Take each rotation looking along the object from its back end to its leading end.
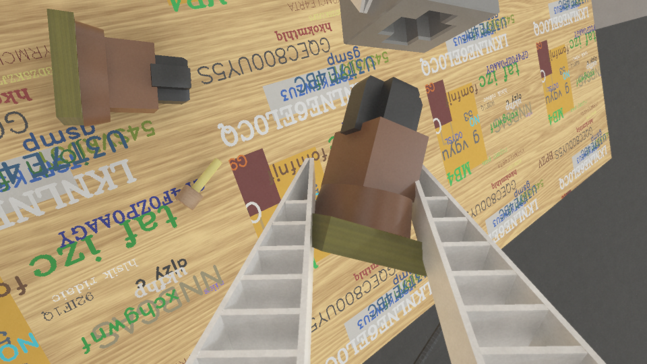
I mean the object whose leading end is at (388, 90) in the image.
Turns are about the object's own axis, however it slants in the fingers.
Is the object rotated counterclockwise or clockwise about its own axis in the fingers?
clockwise
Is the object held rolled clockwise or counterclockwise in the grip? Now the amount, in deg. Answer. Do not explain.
clockwise, 25°
